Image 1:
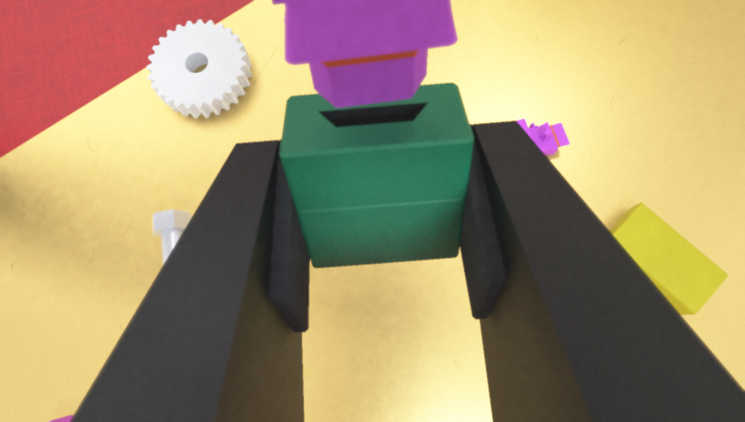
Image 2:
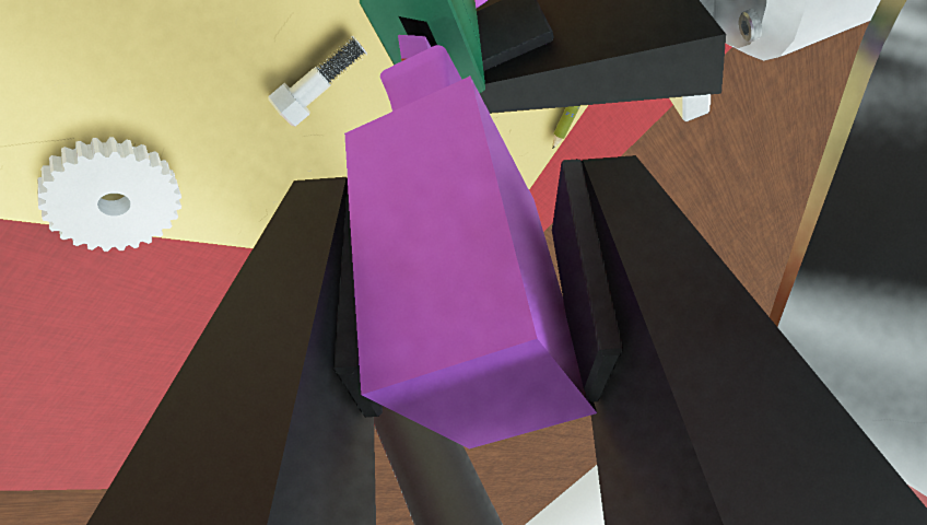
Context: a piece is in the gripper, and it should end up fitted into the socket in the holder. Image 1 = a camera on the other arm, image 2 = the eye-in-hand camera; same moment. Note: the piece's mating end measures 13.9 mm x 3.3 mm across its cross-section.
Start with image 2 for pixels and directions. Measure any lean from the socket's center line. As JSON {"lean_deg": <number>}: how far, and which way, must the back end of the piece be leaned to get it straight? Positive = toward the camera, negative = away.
{"lean_deg": -2.2}
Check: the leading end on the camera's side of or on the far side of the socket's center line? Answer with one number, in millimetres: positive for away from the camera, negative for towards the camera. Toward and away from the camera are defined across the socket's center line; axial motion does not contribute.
0
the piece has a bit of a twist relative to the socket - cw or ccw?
ccw
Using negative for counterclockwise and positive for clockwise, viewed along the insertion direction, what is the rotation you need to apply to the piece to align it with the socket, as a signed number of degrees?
+3.8°
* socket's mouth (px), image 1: [373, 115]
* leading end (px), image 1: [372, 94]
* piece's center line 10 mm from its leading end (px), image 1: [366, 18]
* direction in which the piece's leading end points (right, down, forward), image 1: [0.06, 0.58, 0.81]
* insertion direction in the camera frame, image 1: [0.07, 0.66, 0.75]
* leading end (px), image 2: [428, 63]
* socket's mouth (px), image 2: [427, 50]
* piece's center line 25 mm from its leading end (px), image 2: [452, 186]
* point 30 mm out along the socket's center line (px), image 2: [434, 204]
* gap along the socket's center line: 3 mm
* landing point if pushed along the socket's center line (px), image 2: [428, 50]
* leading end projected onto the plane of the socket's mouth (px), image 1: [374, 115]
